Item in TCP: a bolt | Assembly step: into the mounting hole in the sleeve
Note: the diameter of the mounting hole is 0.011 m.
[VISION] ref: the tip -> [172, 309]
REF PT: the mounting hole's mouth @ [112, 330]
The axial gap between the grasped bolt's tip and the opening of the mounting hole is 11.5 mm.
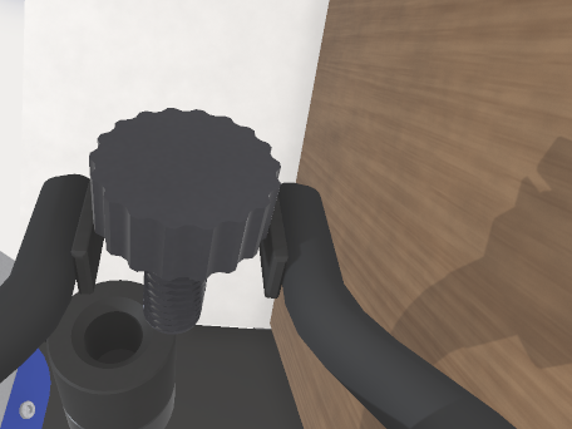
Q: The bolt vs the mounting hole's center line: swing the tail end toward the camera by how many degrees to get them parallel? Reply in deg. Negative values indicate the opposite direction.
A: +0.4

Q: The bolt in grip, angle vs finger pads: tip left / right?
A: Left

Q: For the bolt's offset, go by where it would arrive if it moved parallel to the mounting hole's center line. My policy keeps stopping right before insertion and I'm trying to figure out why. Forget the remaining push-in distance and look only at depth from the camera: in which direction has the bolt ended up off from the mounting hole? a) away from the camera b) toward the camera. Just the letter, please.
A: b

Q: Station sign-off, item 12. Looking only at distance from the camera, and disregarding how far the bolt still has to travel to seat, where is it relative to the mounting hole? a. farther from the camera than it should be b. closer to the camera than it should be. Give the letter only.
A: b

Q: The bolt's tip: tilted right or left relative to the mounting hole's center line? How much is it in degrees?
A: Left, 2.6°

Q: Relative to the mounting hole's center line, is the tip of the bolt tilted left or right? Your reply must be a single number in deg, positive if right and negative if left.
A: -2.6
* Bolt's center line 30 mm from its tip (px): [185, 173]
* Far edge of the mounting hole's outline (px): [112, 305]
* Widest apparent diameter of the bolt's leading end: 57 px
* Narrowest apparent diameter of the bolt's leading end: 48 px
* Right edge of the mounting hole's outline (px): [142, 327]
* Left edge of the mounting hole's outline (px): [82, 333]
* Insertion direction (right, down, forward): [-0.07, 0.75, 0.66]
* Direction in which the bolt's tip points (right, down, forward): [-0.12, 0.75, 0.65]
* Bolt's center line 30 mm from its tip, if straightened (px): [175, 174]
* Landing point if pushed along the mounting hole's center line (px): [171, 346]
